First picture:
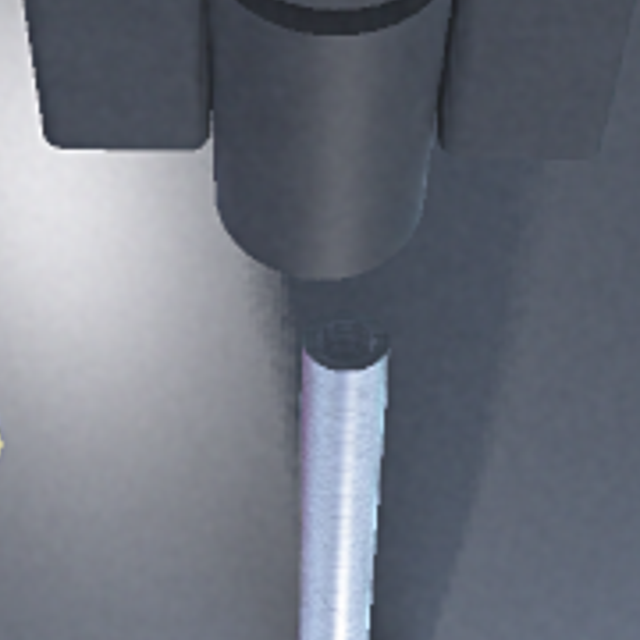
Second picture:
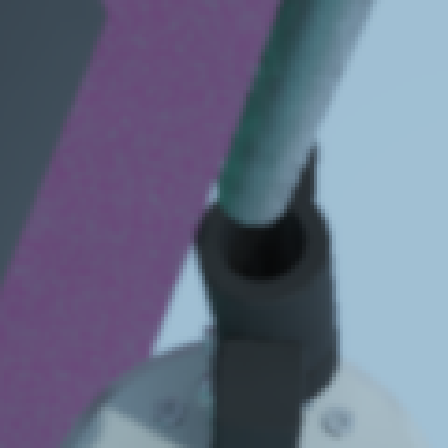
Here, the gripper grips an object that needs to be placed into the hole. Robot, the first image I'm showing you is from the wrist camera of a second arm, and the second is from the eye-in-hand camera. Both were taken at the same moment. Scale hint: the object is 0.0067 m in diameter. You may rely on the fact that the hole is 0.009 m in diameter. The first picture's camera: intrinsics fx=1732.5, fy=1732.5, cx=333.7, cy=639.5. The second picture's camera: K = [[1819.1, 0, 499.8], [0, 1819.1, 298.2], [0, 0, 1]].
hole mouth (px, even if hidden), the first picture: (319, 195)
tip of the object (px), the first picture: (345, 340)
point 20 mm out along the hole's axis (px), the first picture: (311, 355)
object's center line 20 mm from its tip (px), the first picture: (338, 509)
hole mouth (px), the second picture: (262, 240)
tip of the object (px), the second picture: (252, 190)
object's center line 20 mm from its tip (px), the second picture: (290, 93)
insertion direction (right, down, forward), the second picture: [-0.05, 0.37, 0.93]
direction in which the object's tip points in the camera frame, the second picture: [-0.28, 0.35, 0.90]
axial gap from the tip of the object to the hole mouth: 17.3 mm
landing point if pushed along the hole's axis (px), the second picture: (264, 264)
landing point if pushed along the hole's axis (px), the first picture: (357, 200)

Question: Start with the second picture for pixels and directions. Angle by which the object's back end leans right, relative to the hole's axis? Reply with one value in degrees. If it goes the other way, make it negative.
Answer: +13

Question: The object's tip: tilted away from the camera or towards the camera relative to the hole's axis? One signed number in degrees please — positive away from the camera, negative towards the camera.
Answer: +3

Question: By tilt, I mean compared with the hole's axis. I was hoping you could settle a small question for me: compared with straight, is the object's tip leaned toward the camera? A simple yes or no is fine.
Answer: No

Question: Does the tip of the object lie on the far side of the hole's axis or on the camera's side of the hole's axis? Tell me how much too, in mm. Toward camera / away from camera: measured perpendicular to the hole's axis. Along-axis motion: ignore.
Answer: 2.6 mm to the camera's side

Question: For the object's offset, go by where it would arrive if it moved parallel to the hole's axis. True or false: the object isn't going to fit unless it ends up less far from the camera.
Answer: False

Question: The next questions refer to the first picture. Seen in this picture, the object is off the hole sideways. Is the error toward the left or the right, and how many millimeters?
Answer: Toward the right, 2.6 mm

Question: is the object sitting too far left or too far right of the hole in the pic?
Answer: too far right

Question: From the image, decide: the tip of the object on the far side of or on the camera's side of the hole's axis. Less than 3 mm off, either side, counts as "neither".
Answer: neither
